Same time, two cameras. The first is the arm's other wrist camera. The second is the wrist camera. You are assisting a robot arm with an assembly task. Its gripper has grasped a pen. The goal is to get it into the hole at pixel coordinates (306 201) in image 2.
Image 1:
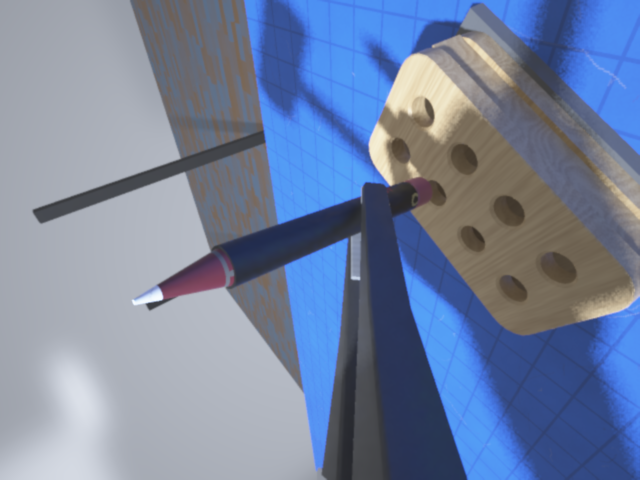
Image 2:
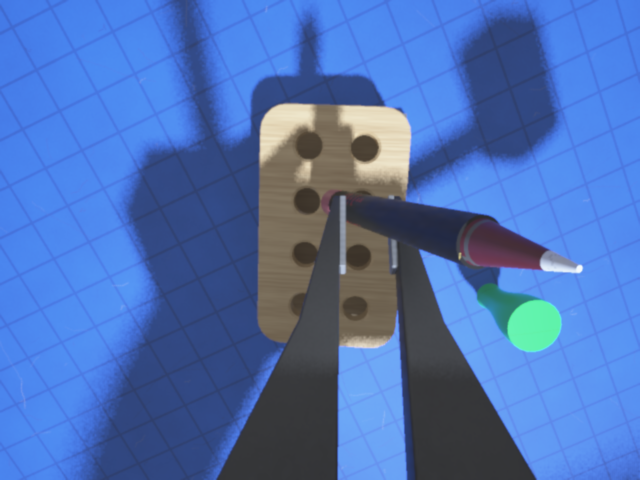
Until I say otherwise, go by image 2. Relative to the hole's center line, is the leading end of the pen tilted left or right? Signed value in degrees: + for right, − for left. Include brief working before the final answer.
Leading end at (332, 202)
50 mm back along its center line: (396, 219)
If it were straight, that would be at (328, 216)
The difference has a component of 69.3 px right
At about 3.92 px/mm, that's 69.3 / 3.92 = 17.7 mm
Its tail end leans asin(17.7 / 50) = 21° that way, so its leading end points left
Final answer: -21
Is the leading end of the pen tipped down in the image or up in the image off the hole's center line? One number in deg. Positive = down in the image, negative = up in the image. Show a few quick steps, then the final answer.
Leading end at (332, 202)
50 mm back along its center line: (396, 219)
If it were straight, that would be at (328, 216)
The difference has a component of 4.1 px down in the image
At about 3.88 px/mm, that's 4.1 / 3.88 = 1.1 mm
Its tail end leans asin(1.1 / 50) = 1° that way, so its leading end points up in the image
Final answer: -1
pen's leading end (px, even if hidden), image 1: (420, 190)
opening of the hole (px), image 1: (433, 194)
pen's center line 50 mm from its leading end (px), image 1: (322, 228)
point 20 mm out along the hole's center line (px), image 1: (395, 216)
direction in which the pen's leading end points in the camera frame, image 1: [0.71, -0.29, 0.64]
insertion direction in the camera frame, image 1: [0.82, -0.46, 0.34]
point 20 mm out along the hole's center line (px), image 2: (301, 205)
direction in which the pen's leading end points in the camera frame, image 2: [-0.30, -0.18, 0.94]
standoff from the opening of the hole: 12.0 mm
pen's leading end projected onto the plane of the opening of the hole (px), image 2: (333, 200)
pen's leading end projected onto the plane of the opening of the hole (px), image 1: (444, 177)
